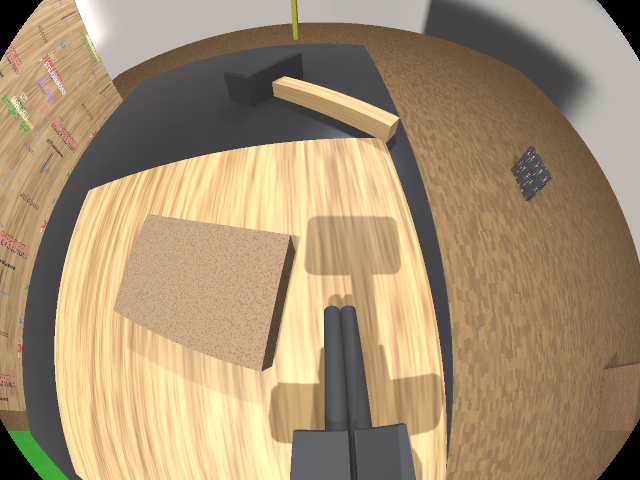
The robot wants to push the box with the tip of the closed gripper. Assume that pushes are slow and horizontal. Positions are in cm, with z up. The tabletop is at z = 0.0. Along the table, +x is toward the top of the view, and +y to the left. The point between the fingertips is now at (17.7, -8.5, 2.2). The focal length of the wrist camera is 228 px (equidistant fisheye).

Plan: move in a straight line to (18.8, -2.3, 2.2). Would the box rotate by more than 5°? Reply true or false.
false
